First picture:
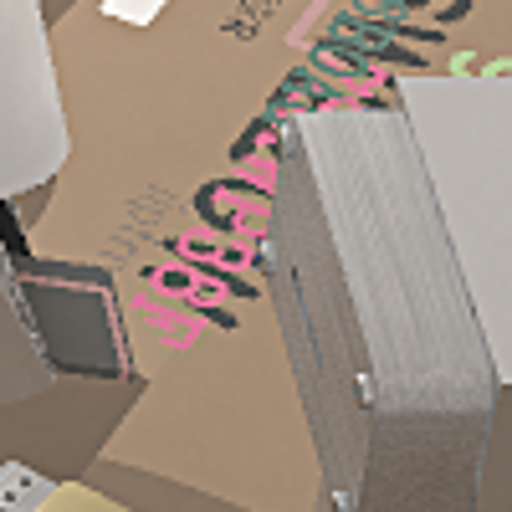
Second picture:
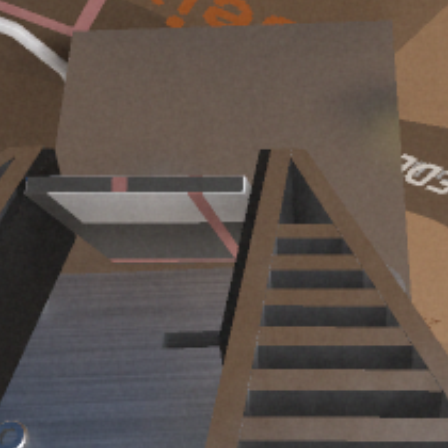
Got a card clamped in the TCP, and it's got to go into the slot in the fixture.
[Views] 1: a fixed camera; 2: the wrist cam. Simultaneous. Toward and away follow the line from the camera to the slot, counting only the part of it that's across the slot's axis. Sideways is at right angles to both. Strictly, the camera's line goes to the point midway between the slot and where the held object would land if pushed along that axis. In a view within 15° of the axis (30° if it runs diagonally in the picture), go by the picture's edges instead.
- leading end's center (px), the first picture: [121, 324]
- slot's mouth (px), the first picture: [307, 319]
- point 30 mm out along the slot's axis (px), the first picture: [125, 325]
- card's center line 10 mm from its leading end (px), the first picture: [63, 316]
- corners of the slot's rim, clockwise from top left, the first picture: [293, 262], [324, 363], [321, 377], [291, 276]
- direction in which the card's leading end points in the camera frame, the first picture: [0.93, 0.12, 0.35]
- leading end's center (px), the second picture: [198, 256]
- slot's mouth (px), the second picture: [234, 337]
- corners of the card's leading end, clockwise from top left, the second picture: [115, 249], [282, 248], [282, 263], [114, 263]
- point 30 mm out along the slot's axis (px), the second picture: [204, 254]
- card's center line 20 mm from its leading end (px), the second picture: [162, 216]
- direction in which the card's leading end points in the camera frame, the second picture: [0.02, 0.24, 0.97]
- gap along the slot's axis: 31 mm
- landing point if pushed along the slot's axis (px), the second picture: [230, 341]
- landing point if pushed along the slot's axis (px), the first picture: [308, 318]
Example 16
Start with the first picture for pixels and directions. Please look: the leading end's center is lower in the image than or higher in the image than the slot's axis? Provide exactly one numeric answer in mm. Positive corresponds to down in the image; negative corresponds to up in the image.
0
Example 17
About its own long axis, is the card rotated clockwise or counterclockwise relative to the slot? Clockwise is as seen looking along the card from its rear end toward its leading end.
clockwise
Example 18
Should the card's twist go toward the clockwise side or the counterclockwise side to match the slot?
counterclockwise
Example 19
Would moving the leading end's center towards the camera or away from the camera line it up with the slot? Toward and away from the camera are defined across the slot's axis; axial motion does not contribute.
away
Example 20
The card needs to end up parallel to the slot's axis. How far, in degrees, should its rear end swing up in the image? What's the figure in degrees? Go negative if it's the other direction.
-10
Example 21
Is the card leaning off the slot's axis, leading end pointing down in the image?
yes
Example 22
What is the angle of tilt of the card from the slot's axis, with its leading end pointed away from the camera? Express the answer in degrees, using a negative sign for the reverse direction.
11
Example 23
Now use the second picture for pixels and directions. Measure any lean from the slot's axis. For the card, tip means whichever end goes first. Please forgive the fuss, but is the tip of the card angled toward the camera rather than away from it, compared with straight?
No
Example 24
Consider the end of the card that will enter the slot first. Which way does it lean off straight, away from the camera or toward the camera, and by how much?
Away from the camera, 13°
